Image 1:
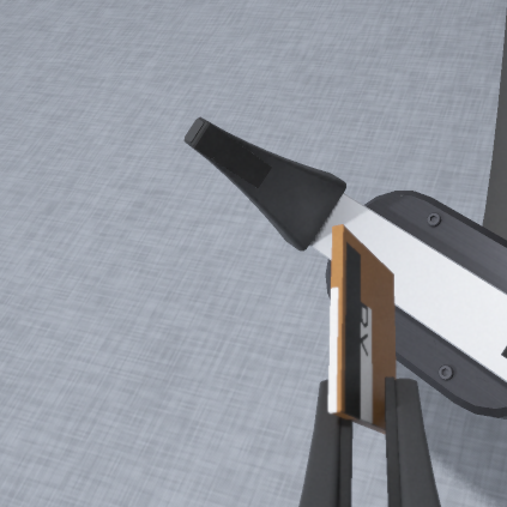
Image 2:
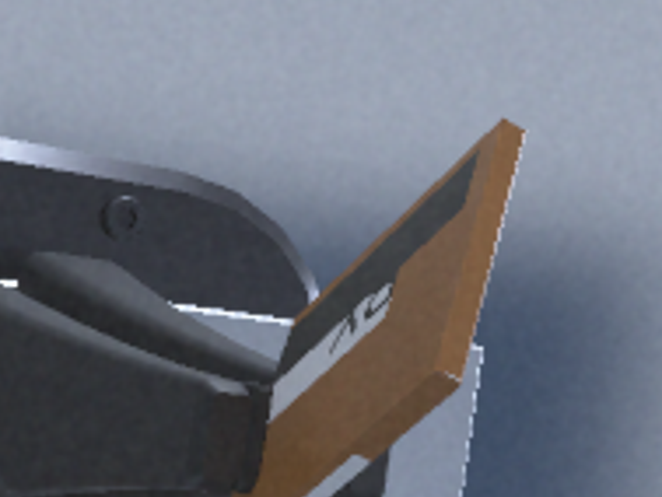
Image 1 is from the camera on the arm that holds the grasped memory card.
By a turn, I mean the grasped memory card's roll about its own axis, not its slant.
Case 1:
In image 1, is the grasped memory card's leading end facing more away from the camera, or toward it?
away
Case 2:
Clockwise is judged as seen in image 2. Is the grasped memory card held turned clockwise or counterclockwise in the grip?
clockwise
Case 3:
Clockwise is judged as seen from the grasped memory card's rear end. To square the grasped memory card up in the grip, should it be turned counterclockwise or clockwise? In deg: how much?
23 degrees clockwise
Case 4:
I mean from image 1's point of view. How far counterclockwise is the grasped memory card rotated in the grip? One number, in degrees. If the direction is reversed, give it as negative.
+23
